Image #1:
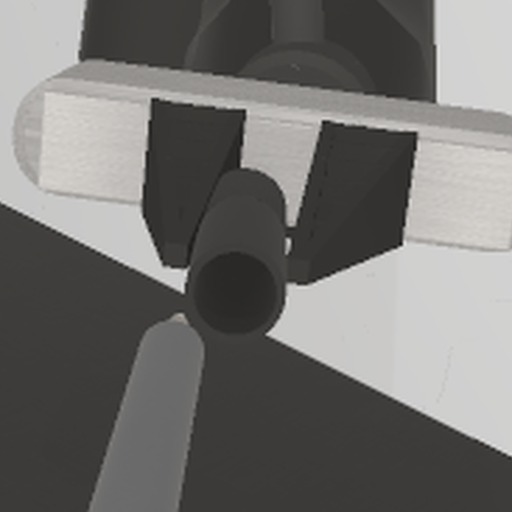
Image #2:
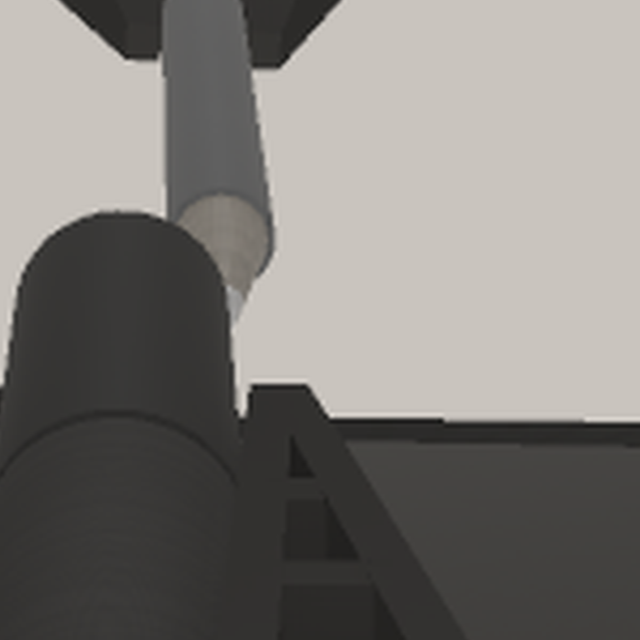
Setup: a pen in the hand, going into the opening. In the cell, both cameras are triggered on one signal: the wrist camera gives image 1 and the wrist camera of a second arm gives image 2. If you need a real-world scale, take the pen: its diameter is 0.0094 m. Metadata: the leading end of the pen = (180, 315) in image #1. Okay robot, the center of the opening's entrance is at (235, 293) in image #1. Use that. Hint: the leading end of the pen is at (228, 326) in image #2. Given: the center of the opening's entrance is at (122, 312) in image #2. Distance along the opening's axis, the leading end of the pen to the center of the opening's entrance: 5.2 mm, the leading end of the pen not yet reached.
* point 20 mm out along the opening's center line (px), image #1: (231, 324)
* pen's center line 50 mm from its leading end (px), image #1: (158, 406)
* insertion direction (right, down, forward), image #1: [0.01, -0.37, 0.93]
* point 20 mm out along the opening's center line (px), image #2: (124, 233)
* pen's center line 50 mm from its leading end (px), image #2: (213, 152)
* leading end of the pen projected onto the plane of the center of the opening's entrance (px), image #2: (230, 349)
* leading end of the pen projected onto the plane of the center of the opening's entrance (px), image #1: (182, 307)

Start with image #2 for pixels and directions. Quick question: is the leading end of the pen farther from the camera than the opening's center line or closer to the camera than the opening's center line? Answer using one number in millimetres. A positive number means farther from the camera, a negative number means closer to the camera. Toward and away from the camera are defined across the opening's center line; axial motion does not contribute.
3.2

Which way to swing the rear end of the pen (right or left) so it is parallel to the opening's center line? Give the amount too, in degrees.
0 degrees

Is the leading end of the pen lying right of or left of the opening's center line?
right

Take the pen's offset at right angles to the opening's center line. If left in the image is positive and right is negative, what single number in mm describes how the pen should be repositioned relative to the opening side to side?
+8.1 mm

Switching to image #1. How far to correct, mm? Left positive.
-8.4 mm

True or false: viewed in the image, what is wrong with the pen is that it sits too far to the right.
False

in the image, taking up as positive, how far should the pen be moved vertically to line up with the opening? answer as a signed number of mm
+2.3 mm

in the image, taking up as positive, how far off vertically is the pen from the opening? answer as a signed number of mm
-2.3 mm
